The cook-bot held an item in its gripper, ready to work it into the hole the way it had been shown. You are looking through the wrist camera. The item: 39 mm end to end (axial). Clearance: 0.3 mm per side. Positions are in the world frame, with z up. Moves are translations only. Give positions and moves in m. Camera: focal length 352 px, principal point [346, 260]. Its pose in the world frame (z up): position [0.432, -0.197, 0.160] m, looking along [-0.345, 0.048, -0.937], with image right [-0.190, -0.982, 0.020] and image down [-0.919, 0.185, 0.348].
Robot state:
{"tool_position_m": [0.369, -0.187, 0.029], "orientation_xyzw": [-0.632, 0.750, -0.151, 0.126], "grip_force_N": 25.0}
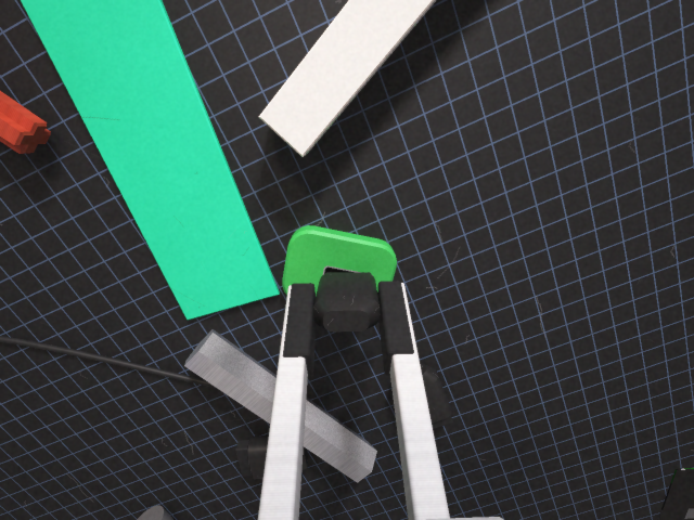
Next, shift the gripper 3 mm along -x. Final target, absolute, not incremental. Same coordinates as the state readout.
[0.366, -0.187, 0.029]
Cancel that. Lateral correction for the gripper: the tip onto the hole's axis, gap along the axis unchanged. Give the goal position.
[0.369, -0.187, 0.029]
